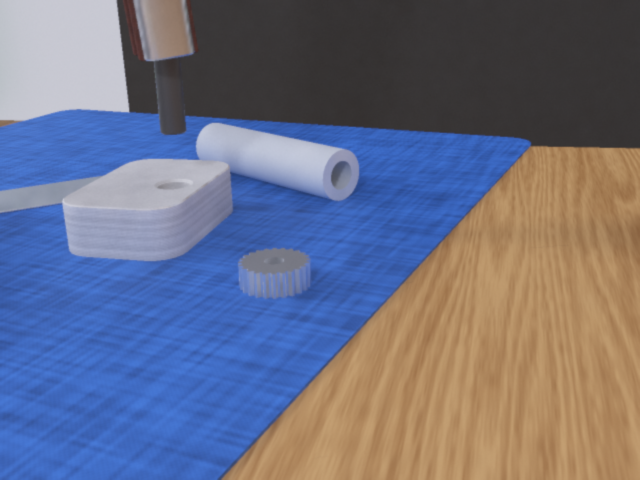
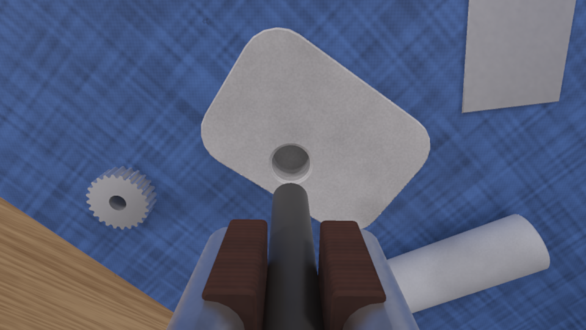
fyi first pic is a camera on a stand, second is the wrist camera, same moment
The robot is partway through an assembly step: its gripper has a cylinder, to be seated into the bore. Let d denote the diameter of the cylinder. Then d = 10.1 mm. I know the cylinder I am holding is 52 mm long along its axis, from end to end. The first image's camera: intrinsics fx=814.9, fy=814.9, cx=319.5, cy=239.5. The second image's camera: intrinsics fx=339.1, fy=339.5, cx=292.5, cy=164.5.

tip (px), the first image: (173, 132)
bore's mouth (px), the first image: (173, 184)
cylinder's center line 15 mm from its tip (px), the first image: (170, 94)
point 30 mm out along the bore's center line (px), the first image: (166, 109)
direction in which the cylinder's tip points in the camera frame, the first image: [0.03, 0.95, 0.32]
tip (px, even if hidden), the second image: (290, 197)
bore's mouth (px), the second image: (290, 164)
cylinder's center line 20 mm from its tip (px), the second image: (291, 238)
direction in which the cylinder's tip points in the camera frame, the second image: [-0.02, -0.39, 0.92]
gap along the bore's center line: 20.6 mm
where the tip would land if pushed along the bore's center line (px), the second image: (290, 169)
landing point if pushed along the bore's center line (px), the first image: (178, 183)
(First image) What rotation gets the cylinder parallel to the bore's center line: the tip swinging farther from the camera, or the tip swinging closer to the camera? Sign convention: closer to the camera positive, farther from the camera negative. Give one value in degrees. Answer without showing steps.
-1
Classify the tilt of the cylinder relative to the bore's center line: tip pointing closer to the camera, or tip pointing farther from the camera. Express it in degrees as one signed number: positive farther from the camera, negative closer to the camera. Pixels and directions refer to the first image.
-1
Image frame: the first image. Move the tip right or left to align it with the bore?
left
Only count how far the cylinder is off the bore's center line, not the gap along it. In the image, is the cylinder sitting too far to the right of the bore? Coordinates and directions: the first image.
Yes
